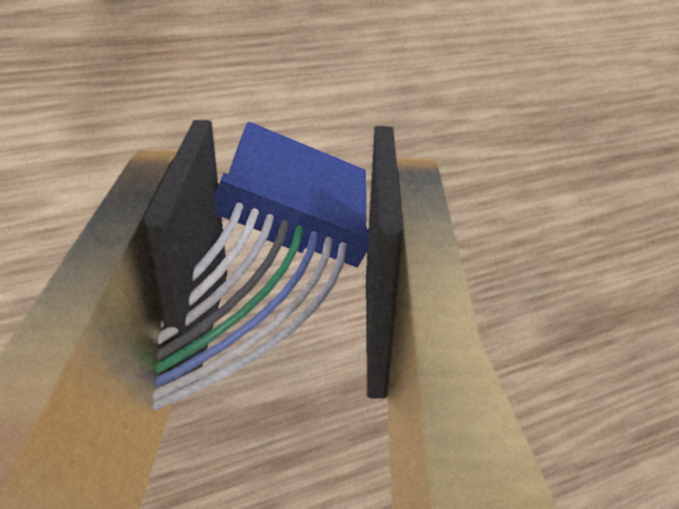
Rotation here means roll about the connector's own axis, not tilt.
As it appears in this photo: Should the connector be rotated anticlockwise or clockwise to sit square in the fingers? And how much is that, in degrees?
anticlockwise, 23°

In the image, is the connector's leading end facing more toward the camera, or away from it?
away

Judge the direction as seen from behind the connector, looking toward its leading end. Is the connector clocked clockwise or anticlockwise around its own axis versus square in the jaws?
clockwise
